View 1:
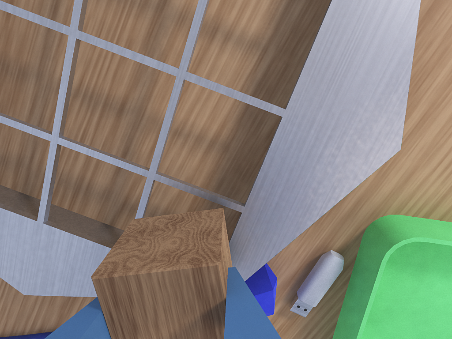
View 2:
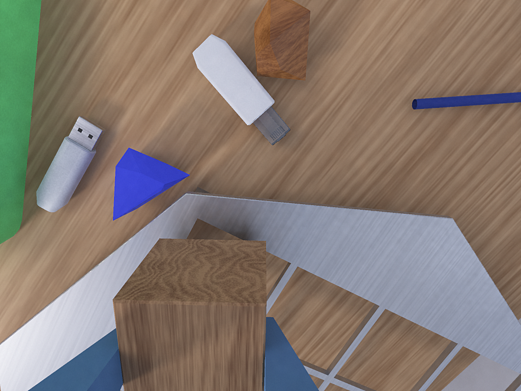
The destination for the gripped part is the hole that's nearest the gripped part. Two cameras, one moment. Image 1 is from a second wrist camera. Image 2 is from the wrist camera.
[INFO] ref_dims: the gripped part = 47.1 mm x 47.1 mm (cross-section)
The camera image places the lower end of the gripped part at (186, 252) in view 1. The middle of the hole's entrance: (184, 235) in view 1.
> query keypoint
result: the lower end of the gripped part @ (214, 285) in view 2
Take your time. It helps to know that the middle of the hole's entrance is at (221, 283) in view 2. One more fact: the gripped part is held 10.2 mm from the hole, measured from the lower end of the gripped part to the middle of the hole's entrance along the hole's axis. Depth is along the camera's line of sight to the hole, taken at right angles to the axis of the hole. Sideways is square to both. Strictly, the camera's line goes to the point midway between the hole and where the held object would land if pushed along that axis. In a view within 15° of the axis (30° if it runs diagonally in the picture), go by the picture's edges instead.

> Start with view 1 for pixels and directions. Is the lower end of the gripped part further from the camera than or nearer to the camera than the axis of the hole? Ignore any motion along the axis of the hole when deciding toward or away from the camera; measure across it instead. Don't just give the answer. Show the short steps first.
View 1: leading end at (186, 252), hole at (184, 235)
View 2: leading end at (214, 285), hole at (221, 283)
Let g be the gap along the axis, d the offset away from view 1's camera, and s the offset to the right in view 1
s ≈ 4.9 mm
In view 1 it looks 7.9 mm out along the axis: 0.54 g + 0.84 d - 0.02 s = 7.9
In view 2 it looks 1.4 mm out along the axis: 0.53 g - 0.77 d - 0.35 s = 1.4
Solving: g = 10.2 mm, d = 3.0 mm
Answer: Further
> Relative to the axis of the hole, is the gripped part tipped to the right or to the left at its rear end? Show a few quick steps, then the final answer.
Leading end at (186, 252)
30 mm back along its center line: (176, 291)
If it were straight, that would be at (170, 291)
The difference has a component of 4.6 px to the right
At about 2.3 px/mm, that's 4.6 / 2.3 = 2.0 mm
Its rear end leans asin(2.0 / 30) = 4° that way, so its leading end points to the left
Answer: Right
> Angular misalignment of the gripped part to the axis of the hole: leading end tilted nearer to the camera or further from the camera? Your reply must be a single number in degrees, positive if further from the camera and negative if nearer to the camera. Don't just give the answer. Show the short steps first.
If it were straight, the gripped part would be seen about 35° from end-on
It's seen about 34° from end-on
Its rear end leans 35 - 34 = 1° nearer to the camera, so its leading end points further from the camera
Answer: 1
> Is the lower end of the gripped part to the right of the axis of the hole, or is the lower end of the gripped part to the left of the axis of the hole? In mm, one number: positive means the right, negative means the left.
4.9
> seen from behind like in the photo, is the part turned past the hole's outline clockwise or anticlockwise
anticlockwise
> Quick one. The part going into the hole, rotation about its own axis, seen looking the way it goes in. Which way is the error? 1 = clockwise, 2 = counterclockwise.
2
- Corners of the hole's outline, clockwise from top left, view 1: (153, 179), (242, 212), (211, 285), (130, 255)
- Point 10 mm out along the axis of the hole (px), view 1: (179, 244)
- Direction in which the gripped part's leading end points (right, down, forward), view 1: [0.01, -0.28, 0.96]
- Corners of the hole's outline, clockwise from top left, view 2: (197, 218), (291, 263), (242, 339), (152, 302)
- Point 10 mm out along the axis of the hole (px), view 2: (220, 294)
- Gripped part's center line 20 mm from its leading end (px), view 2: (206, 312)
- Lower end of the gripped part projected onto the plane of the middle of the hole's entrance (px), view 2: (215, 274)
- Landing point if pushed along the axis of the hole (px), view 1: (190, 242)
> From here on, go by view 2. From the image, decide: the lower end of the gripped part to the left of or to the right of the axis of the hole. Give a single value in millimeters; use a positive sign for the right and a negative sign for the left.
-3.3
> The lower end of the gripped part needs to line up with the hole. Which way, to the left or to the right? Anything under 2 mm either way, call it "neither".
Right
